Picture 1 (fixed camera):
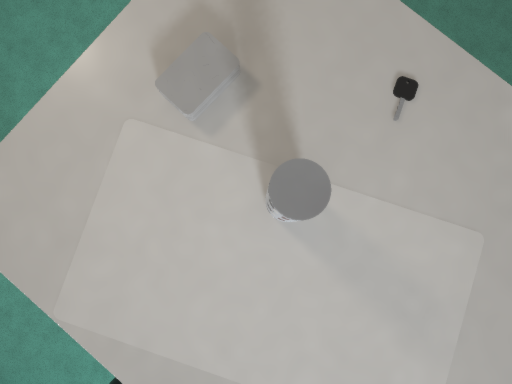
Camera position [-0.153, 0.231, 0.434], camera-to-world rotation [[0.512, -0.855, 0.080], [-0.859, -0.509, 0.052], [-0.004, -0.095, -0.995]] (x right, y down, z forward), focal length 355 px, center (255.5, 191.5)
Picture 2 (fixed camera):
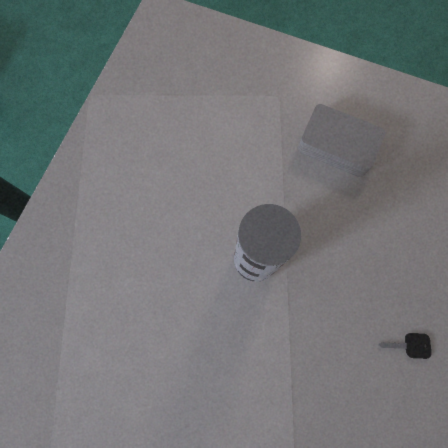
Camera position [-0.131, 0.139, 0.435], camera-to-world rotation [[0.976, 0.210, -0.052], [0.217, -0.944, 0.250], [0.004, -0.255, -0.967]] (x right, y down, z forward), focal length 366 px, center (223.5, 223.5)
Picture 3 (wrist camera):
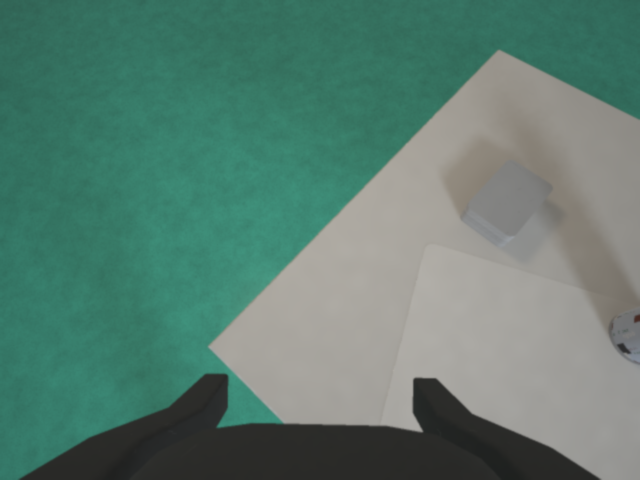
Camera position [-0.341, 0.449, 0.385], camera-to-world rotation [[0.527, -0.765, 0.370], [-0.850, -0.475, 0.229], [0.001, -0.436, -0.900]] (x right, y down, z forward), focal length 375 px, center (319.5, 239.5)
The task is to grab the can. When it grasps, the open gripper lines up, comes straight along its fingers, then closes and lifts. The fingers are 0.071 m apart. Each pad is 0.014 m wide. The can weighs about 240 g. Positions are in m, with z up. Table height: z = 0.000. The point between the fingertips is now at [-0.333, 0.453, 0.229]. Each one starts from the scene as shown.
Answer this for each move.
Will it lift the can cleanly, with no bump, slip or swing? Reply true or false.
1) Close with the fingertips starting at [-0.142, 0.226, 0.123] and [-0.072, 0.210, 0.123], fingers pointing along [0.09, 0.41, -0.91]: true
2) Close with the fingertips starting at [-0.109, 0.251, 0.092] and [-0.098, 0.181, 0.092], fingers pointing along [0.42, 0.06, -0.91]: true
